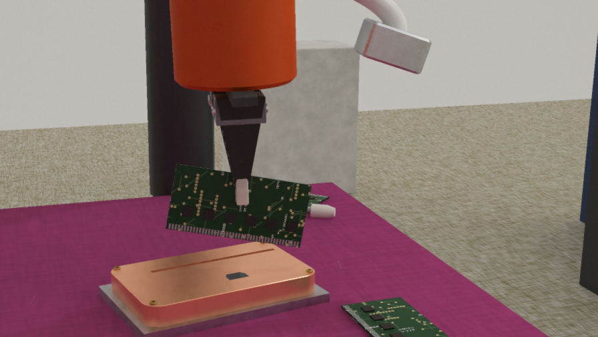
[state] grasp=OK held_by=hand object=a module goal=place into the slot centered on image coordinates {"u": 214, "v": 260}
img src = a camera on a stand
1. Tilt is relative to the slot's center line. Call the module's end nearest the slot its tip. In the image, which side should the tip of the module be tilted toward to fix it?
Right

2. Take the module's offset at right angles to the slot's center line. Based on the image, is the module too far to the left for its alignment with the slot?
No

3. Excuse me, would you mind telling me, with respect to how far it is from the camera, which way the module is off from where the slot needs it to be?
Too near the camera

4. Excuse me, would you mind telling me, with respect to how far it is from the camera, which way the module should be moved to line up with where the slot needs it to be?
Farther from the camera

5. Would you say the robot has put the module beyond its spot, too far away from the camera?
No

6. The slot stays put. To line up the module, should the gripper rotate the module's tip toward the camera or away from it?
Rotate the tip 4.9° away from the camera.

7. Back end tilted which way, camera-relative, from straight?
Away from the camera.

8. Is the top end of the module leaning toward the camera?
No
